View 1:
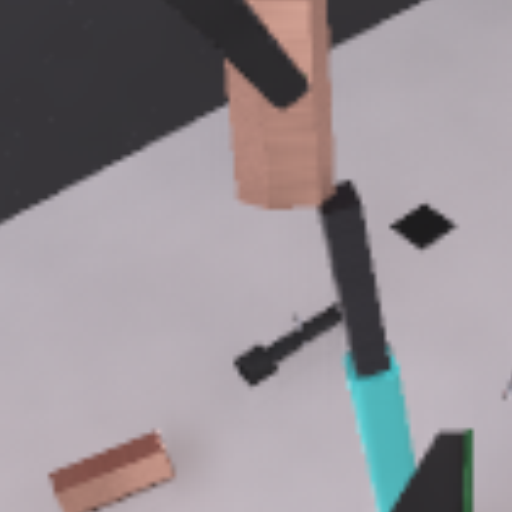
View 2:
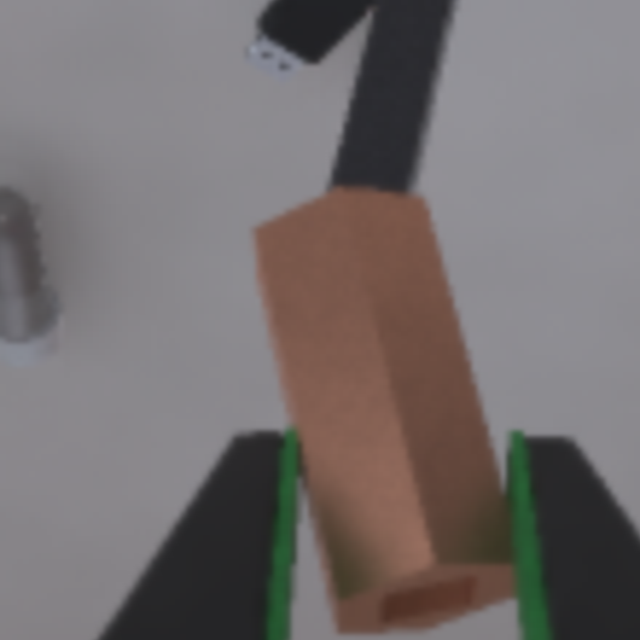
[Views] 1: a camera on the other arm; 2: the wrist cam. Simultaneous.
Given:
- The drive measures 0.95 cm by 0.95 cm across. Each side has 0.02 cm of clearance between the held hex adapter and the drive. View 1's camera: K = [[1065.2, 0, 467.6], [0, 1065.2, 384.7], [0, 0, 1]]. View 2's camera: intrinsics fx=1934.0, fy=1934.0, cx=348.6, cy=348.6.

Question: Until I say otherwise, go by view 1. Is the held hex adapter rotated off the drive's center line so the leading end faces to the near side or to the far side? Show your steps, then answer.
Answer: If it were straight, the held hex adapter would be seen about 50° from end-on
It's seen about 75° from end-on
Its tail end leans 75 - 50 = 25° to the far side, so its leading end points to the near side
So: Near side

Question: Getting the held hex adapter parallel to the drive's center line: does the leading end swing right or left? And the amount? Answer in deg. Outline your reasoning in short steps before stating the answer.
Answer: Leading end at (286, 197)
30 mm back along its center line: (277, 59)
If it were straight, that would be at (258, 84)
The difference has a component of 23.3 px right
At about 4.82 px/mm, that's 23.3 / 4.82 = 4.8 mm
Its tail end leans asin(4.8 / 30) = 9° that way, so its leading end points left
So: Right, 9°

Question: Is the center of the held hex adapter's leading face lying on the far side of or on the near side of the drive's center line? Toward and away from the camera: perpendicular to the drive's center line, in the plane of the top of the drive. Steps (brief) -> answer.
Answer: View 1: leading end at (286, 197), drive at (337, 197)
View 2: leading end at (338, 234), drive at (354, 267)
Let g be the gap along the axis, d the offset away from view 1's camera, and s the offset to the right in view 1
s ≈ -11.2 mm
In view 1 it looks 2.1 mm out along the axis: 0.76 g + 0.64 d + 0.02 s = 2.1
In view 2 it looks -2.6 mm across the axis (right is positive): 1.0 d + 0.04 s = -2.6
Solving: g = 4.9 mm, d = -2.2 mm
So: Near side

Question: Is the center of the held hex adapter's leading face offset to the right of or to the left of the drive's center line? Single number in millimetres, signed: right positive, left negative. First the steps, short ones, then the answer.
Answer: Leading end at (286, 197), drive at (337, 197)
Gap along the axis ≈ 4.8 mm
Pushed straight on, it lands at (290, 213)
Its miss has a component of 48.7 px left
Scale that way ≈ 4.36 px/mm
Offset = 48.7 / 4.36 = 11.2 mm
So: -11.2
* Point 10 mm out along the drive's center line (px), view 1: (330, 163)
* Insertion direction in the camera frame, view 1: [0.06, 0.63, 0.78]
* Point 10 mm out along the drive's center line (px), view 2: (338, 333)
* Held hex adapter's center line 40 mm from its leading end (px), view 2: (420, 567)
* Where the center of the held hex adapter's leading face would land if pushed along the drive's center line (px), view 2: (346, 203)

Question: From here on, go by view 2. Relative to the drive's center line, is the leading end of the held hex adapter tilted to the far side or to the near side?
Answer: Near side

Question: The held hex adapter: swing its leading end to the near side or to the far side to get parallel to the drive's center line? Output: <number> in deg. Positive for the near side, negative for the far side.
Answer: -9

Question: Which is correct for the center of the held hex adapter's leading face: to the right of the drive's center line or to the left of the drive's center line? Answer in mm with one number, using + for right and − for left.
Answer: -2.7

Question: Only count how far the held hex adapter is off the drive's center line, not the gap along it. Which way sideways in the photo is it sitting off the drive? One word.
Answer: left
